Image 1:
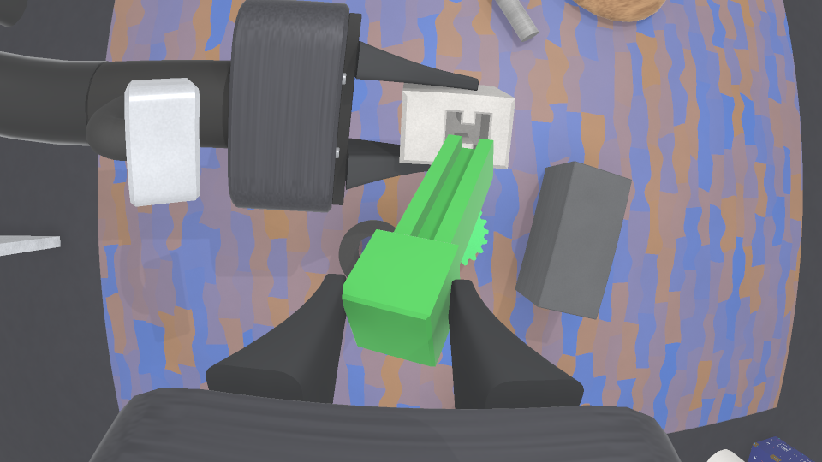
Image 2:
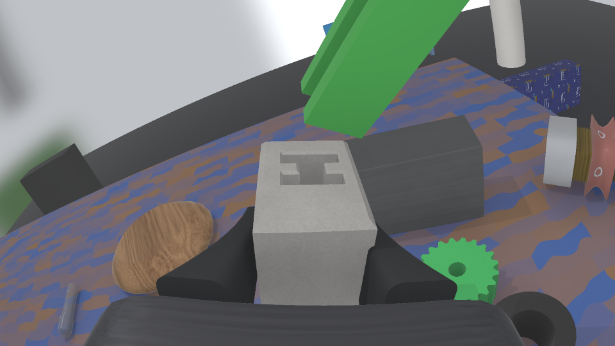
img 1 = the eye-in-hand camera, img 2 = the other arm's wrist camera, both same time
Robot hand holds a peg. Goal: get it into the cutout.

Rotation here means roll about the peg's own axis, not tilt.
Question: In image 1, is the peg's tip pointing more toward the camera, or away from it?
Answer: Away

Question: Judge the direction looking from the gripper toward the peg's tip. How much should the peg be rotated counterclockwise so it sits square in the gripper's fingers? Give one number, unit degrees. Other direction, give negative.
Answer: -9

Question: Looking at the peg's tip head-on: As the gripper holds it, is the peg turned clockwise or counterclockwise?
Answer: Clockwise
